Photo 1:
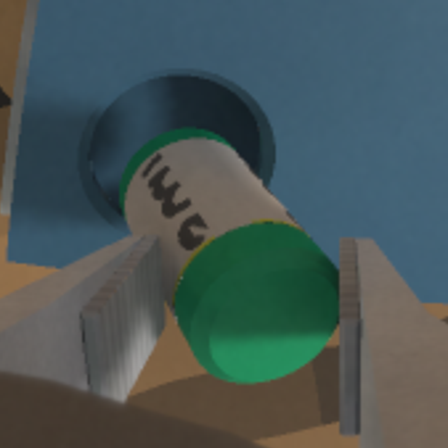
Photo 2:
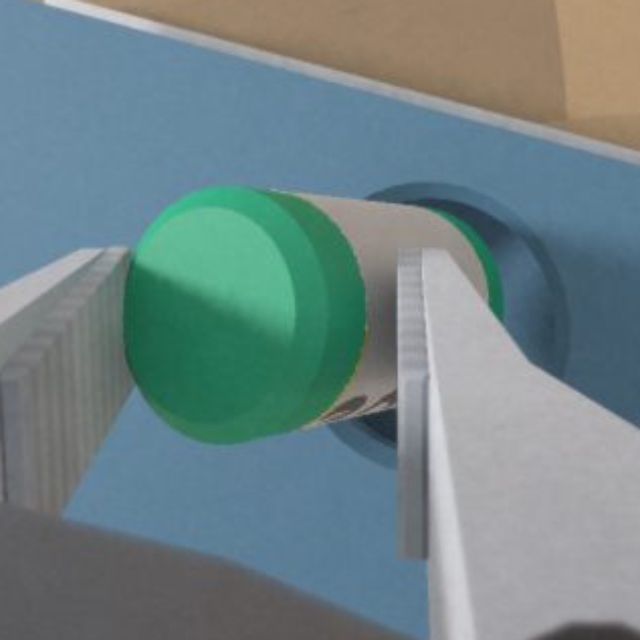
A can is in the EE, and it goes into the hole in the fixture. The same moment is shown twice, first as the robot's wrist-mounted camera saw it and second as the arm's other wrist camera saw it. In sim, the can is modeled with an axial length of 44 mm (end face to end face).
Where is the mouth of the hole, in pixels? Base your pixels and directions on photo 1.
[177, 161]
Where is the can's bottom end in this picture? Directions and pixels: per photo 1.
[178, 182]
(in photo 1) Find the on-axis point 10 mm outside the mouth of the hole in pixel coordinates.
[182, 189]
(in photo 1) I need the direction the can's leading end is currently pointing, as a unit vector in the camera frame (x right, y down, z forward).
[-0.46, -0.39, 0.80]
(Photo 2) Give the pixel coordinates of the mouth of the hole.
[425, 325]
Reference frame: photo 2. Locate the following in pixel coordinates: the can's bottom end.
[423, 301]
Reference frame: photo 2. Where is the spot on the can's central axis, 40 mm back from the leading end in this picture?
[232, 312]
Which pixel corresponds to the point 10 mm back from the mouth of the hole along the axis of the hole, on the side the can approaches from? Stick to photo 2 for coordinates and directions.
[404, 329]
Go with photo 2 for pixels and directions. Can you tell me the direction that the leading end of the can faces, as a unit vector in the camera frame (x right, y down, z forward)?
[0.46, 0.14, 0.87]
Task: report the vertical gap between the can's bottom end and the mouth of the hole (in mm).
2.1 mm
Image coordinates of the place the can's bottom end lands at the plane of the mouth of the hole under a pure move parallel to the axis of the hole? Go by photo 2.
[427, 300]
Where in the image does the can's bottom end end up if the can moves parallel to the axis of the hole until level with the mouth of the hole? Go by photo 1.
[177, 176]
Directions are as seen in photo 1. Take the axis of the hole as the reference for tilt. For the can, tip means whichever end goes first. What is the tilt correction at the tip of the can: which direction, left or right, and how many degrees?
Right, 12.0°
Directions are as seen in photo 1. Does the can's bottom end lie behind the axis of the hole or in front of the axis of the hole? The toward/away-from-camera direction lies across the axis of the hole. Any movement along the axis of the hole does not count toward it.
Behind
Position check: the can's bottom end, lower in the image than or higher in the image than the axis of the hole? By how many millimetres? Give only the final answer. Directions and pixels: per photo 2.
Higher, 3.1 mm
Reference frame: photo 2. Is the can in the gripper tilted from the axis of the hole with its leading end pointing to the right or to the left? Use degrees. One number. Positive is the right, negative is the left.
12.0
